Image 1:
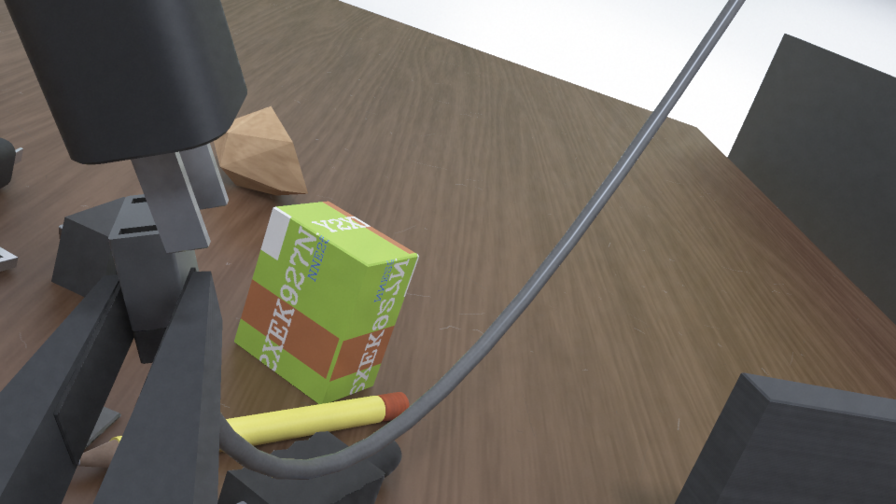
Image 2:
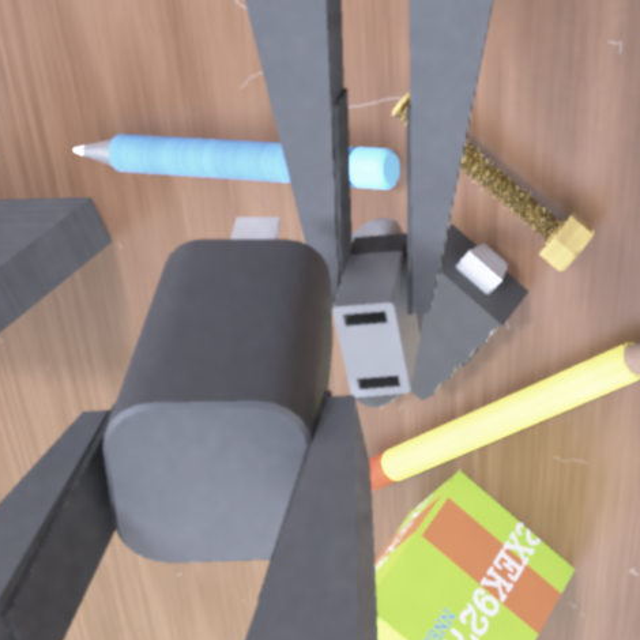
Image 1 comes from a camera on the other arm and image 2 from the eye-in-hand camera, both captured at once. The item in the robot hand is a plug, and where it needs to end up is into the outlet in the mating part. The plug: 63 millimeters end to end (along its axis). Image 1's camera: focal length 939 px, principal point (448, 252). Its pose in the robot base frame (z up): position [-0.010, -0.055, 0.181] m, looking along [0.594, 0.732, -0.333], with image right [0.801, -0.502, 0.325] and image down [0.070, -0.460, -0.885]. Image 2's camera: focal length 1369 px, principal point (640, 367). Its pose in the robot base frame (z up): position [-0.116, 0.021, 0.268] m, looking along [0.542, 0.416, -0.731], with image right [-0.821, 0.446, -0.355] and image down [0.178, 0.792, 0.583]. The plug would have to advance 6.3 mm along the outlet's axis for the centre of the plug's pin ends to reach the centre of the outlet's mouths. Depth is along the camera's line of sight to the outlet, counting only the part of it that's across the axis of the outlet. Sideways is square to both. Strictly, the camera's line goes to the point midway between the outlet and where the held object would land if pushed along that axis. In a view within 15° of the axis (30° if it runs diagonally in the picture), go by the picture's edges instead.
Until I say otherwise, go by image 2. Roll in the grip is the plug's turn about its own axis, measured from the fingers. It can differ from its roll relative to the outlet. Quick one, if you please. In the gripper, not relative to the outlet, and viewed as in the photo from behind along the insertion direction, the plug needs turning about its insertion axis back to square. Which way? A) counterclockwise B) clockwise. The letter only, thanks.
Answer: A
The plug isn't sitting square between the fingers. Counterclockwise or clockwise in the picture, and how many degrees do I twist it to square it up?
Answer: Counterclockwise, 8°
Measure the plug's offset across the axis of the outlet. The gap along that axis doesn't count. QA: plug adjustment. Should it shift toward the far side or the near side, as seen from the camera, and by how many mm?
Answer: Far side, 14.6 mm
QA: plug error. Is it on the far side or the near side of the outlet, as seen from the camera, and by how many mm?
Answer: Near side, 14.6 mm
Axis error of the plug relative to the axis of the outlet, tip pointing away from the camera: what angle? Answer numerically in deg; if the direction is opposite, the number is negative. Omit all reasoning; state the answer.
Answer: +5
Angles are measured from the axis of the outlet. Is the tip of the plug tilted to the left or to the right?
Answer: The tip is tilted to the left.
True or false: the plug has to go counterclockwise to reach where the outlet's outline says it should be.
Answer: True.
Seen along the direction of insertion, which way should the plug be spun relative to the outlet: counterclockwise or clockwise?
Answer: It should be spun counterclockwise.
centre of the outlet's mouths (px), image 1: (146, 213)
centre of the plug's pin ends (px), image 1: (199, 227)
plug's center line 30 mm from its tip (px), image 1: (131, 36)
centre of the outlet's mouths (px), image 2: (372, 351)
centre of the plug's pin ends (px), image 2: (261, 258)
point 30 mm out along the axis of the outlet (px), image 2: (347, 458)
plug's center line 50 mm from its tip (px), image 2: (224, 428)
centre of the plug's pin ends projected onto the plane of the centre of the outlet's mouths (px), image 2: (268, 239)
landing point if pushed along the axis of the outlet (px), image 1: (207, 264)
